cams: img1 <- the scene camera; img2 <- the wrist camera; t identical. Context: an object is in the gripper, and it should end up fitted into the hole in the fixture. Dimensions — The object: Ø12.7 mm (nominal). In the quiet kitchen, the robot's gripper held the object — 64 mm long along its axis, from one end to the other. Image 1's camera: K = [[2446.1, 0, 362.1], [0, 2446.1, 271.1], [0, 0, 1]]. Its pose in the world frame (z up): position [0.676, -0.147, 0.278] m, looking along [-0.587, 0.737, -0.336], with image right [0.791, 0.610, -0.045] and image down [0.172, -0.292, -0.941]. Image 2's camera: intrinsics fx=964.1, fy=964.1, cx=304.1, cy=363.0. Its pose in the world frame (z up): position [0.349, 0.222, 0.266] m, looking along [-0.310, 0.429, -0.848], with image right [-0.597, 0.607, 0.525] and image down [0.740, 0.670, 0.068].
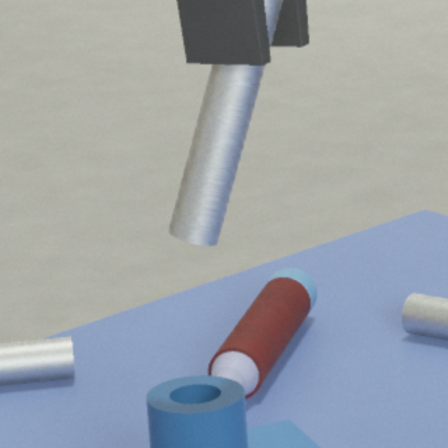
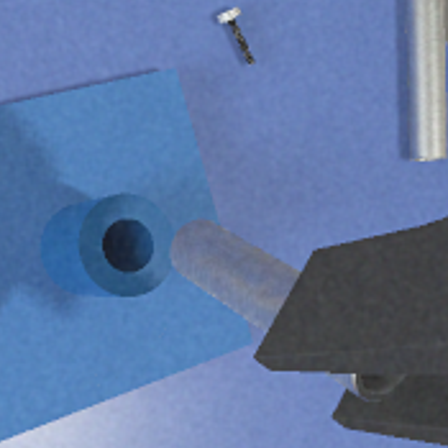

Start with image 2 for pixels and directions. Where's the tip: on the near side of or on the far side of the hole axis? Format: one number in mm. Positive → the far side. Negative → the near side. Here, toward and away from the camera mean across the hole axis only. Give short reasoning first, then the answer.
Image 2: tip at (198, 248), hole at (128, 245)
Image 1: tip at (192, 237), hole at (195, 394)
Let g be the gap along the axis, d the offset away from image 2's camera, and s the offset downward in image 2
s ≈ 2.1 mm
In image 2 it looks 14.1 mm out along the axis: 0.37 g + 0.93 d - 0.01 s = 14.1
In image 1 it looks 39.0 mm out along the axis: 0.93 g + 0.38 d + 0.05 s = 39.0
Solving: g = 42.5 mm, d = -1.7 mm
Final answer: -1.7
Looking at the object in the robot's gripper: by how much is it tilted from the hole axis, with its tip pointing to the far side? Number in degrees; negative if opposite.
-2
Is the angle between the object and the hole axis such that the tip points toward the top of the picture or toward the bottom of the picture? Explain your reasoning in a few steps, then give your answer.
Tip at (198, 248)
30 mm back along its center line: (273, 296)
If it were straight, that would be at (269, 243)
The difference has a component of 53.2 px toward the bottom of the picture
At about 5.5 px/mm, that's 53.2 / 5.5 = 9.7 mm
Its tail end leans asin(9.7 / 30) = 19° that way, so its tip points toward the top of the picture
Final answer: up
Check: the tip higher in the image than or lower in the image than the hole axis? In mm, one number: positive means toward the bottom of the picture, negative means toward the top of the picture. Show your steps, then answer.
Tip at (198, 248), hole at (128, 245)
Gap along the axis ≈ 42.7 mm
Pushed straight in, it lands at (122, 254)
Its miss has a component of 8.5 px toward the bottom of the picture
Scale that way ≈ 4.12 px/mm
Offset = 8.5 / 4.12 = 2.1 mm
Final answer: +2.1
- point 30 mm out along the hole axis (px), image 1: (187, 283)
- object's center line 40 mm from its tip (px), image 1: (233, 84)
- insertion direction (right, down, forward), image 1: [0.05, 0.94, 0.34]
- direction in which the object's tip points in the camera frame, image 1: [-0.27, 0.94, 0.23]
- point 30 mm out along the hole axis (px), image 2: (179, 240)
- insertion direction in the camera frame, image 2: [-0.52, -0.07, 0.85]
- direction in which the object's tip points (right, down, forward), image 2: [-0.55, -0.38, 0.75]
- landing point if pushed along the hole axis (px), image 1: (204, 395)
